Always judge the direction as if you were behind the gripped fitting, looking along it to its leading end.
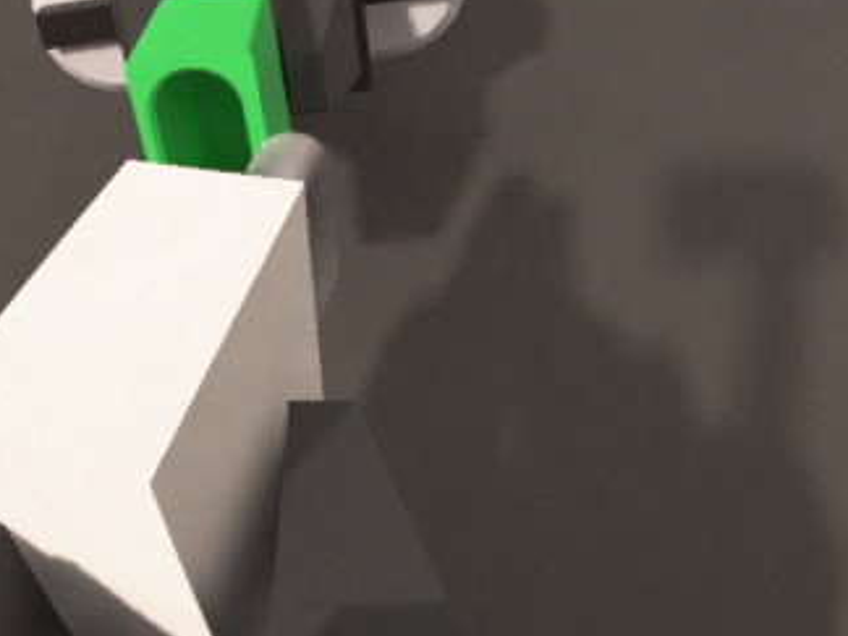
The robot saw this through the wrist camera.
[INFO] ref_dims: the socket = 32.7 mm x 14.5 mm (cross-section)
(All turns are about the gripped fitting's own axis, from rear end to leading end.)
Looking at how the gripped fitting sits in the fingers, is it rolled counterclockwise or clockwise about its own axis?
counterclockwise
